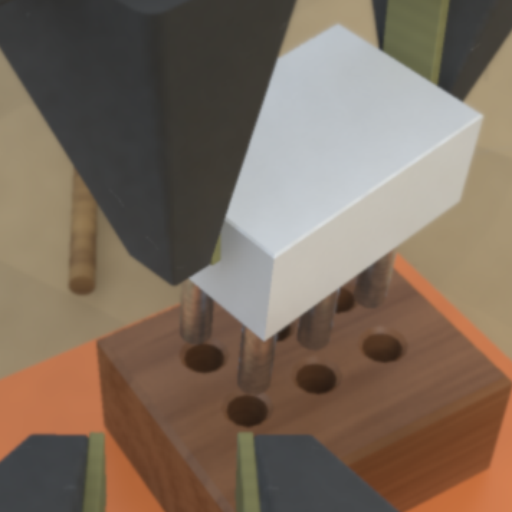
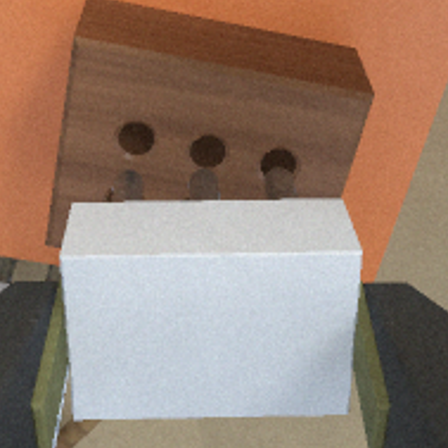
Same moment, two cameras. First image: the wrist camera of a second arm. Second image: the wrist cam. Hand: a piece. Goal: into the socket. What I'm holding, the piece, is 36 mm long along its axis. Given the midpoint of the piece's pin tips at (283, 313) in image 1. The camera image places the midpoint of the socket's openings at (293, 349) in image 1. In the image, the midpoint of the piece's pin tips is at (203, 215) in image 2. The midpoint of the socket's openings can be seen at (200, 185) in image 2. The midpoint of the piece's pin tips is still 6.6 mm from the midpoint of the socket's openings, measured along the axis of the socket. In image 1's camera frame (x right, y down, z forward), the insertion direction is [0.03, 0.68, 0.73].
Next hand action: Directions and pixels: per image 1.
Tilt the piece's back end 3° left and 4° away from the camera, pivoting on its leading end. Roll it 12° clockwise, as seen from its back end. Move the piece 1.8 mm right and 0.9 mm towards the camera. Then guide it straight in.
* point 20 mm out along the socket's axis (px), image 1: (301, 251)
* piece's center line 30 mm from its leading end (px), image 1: (304, 162)
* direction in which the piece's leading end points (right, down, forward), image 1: [-0.01, 0.62, 0.78]
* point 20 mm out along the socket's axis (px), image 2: (200, 251)
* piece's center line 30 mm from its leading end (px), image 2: (210, 316)
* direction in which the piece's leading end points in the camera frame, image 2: [-0.02, -0.44, 0.90]
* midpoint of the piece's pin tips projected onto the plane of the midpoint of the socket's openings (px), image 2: (203, 195)
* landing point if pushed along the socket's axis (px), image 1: (281, 344)
